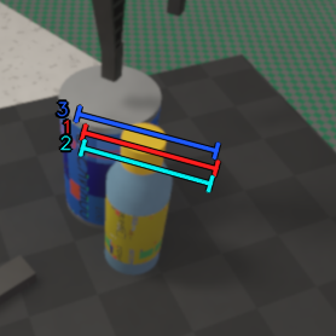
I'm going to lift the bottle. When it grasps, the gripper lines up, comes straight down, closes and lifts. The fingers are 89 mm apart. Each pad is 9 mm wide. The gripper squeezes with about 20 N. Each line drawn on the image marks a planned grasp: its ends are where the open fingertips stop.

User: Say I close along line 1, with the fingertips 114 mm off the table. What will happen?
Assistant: It's held firmly, and lifts cleanly.
